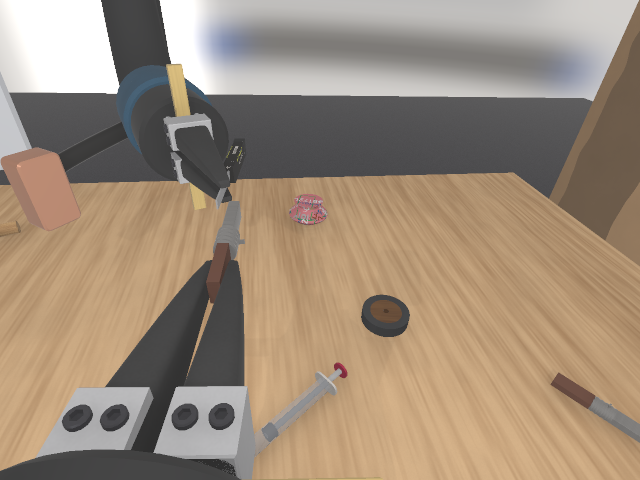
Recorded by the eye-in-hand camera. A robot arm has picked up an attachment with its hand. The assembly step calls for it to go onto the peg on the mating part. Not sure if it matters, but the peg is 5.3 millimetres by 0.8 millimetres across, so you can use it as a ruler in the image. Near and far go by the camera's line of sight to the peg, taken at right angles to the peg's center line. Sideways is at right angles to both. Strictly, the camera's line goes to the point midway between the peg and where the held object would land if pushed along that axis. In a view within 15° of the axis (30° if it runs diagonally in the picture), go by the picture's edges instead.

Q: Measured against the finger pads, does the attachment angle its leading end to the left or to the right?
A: Left
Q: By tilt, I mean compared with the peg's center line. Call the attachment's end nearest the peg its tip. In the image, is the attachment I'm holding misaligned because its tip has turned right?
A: No
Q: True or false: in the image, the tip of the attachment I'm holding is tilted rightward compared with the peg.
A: False
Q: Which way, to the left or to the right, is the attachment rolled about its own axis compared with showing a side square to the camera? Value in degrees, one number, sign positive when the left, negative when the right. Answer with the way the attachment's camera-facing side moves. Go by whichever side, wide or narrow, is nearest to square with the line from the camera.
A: 18
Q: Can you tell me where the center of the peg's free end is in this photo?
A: (216, 204)
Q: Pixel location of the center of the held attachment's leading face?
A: (235, 209)
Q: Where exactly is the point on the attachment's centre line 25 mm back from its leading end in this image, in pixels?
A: (228, 237)
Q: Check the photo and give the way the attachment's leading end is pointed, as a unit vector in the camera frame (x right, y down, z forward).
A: [-0.06, -0.57, 0.82]
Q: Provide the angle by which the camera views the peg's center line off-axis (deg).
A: 31
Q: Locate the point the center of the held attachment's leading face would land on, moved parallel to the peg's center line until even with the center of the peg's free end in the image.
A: (236, 206)
